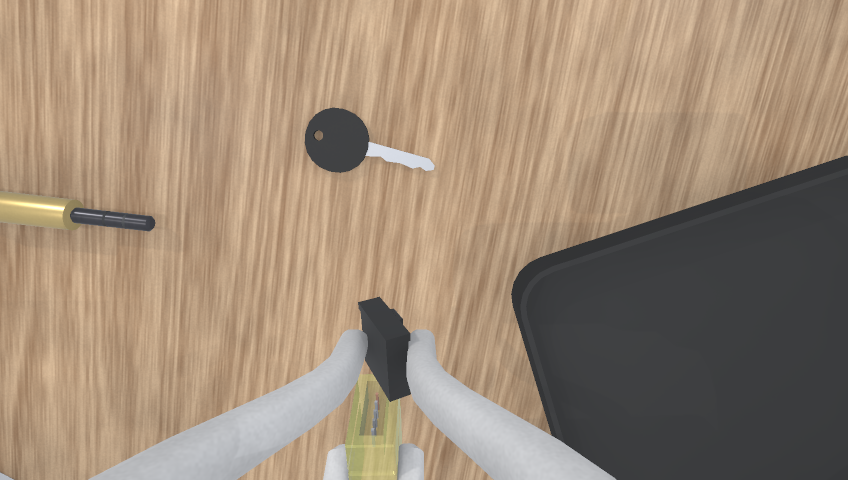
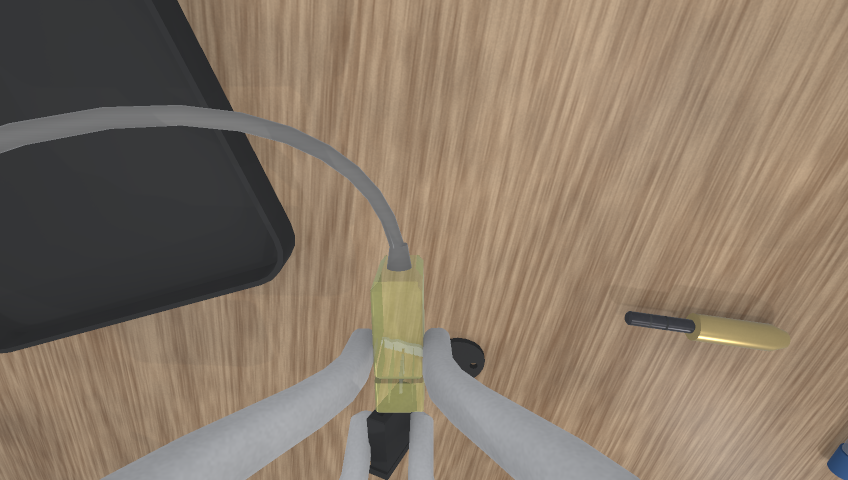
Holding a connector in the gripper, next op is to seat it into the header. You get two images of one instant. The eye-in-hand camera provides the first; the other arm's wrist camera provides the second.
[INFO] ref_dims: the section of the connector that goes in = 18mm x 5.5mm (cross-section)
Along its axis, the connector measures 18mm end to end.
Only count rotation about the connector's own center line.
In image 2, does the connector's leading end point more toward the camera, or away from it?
toward

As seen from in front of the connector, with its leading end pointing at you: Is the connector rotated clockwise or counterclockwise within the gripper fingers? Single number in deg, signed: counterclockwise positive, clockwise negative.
-26
